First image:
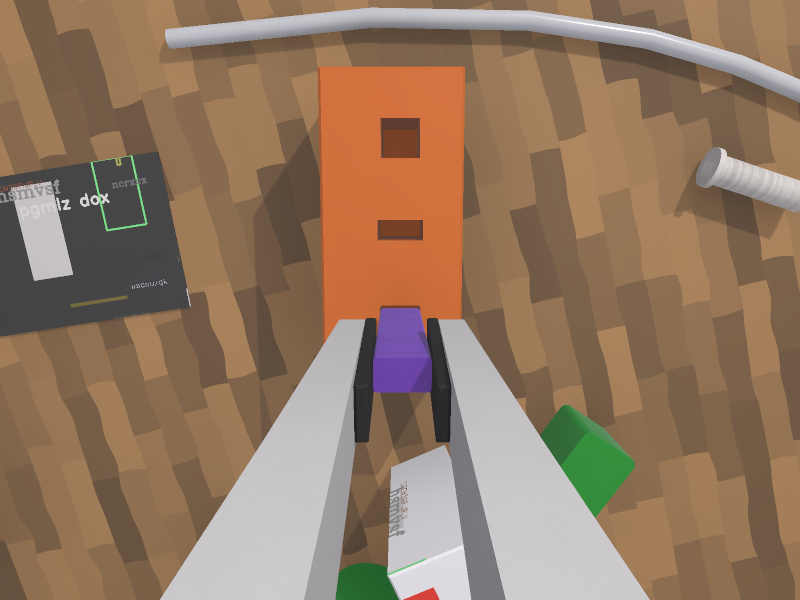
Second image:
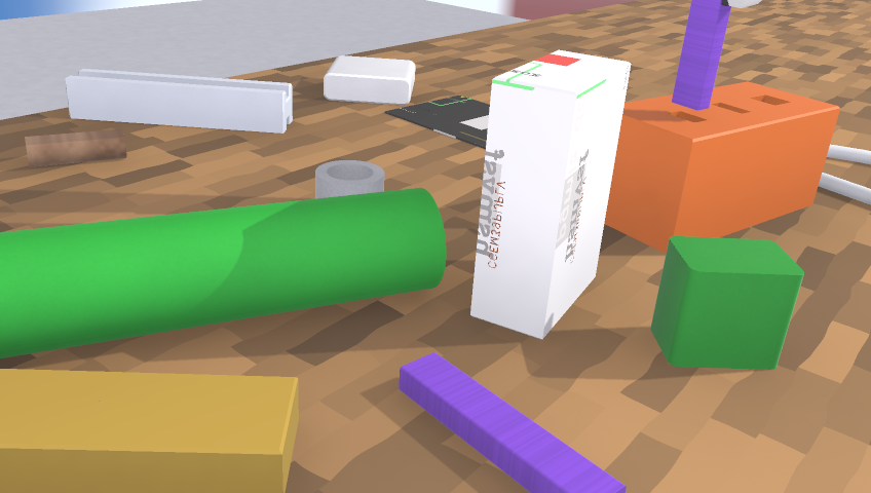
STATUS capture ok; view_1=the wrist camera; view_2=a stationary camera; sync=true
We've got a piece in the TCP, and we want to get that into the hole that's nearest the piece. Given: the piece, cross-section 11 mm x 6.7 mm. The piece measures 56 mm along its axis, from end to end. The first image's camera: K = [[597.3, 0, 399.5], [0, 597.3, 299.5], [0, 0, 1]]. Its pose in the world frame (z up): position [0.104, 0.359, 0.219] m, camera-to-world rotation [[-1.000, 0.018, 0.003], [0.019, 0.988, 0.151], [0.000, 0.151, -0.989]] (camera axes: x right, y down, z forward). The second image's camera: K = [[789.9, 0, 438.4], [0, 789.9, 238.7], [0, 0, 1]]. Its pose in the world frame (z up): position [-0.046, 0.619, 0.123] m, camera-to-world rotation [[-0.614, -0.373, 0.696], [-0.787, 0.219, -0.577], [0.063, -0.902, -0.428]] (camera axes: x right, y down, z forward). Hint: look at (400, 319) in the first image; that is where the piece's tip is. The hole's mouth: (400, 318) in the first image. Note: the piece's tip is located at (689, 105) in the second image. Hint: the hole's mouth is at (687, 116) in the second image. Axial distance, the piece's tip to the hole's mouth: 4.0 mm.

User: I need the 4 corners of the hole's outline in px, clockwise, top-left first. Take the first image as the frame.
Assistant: (380, 305), (420, 305), (420, 330), (380, 330)
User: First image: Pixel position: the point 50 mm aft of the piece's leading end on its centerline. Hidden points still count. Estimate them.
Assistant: (402, 366)
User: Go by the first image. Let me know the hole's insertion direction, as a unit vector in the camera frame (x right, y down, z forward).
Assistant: [0.00, -0.15, 0.99]
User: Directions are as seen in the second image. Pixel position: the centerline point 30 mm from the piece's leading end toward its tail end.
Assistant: (709, 13)
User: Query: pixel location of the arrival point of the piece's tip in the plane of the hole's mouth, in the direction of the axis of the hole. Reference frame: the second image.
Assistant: (687, 116)
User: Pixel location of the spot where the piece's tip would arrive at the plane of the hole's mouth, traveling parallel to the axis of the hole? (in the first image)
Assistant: (400, 317)
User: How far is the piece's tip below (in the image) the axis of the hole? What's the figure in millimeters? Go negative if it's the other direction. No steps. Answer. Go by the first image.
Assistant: -0.2
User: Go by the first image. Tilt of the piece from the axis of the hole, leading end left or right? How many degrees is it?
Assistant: 0°
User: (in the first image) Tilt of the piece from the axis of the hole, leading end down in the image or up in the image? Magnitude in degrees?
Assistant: 0°
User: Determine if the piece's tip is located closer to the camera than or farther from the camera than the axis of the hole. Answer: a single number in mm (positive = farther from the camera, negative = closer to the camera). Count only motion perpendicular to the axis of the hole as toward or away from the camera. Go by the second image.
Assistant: 0.2
